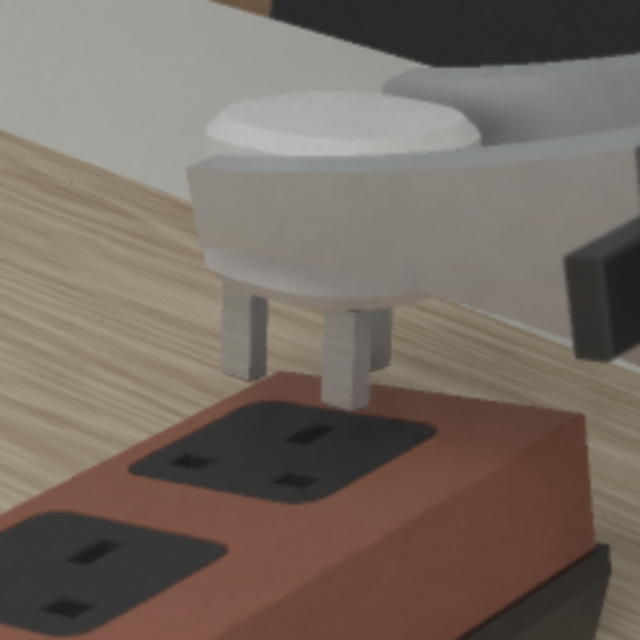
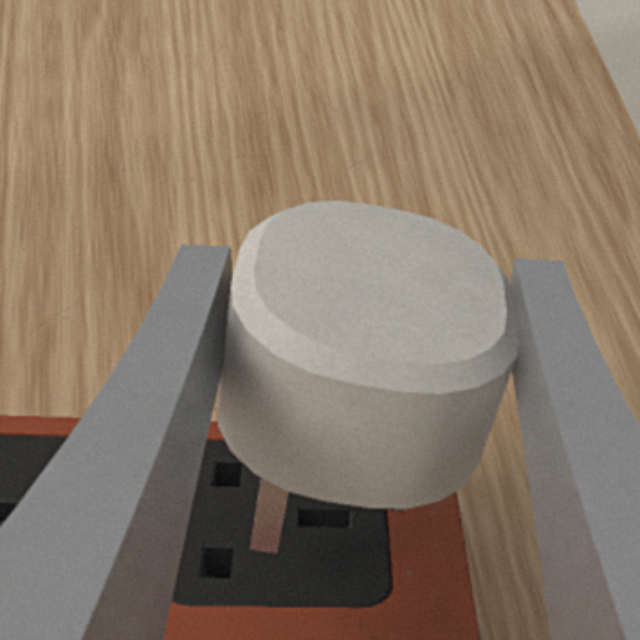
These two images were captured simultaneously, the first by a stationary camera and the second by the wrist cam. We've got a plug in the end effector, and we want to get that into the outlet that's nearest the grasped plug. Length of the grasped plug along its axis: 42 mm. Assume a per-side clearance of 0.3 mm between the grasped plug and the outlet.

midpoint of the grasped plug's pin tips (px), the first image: [333, 379]
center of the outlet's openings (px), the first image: [281, 449]
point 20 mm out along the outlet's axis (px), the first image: [265, 331]
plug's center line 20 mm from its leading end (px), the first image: [337, 256]
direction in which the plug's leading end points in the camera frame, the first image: [0.00, 0.90, 0.43]
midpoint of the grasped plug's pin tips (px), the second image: [332, 494]
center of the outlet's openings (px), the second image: [280, 515]
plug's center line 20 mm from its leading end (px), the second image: [354, 400]
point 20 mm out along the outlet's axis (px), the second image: [281, 419]
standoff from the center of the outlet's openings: 10 mm
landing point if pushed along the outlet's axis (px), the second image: [329, 539]
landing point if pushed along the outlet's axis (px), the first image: [340, 436]

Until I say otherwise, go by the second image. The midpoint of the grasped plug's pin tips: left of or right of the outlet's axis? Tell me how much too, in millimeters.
8 mm right

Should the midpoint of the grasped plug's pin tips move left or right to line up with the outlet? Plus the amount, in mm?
8 mm left

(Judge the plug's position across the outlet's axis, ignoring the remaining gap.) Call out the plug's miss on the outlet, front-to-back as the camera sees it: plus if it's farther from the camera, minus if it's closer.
-6 mm

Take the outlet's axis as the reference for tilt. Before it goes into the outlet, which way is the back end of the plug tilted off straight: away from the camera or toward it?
The back end is tilted 6° toward the camera.

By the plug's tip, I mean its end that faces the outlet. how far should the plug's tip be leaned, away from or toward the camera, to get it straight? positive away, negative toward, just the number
-6°

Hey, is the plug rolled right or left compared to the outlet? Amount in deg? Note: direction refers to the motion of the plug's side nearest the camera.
3° left

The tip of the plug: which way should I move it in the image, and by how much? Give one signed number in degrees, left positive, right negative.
-7°

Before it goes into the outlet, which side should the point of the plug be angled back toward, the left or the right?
It should be angled back toward the right.

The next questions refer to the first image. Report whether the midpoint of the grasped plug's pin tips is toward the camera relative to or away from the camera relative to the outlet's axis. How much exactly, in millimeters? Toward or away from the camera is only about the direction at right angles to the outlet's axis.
2 mm away

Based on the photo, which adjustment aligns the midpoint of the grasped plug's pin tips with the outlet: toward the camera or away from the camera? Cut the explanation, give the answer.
toward
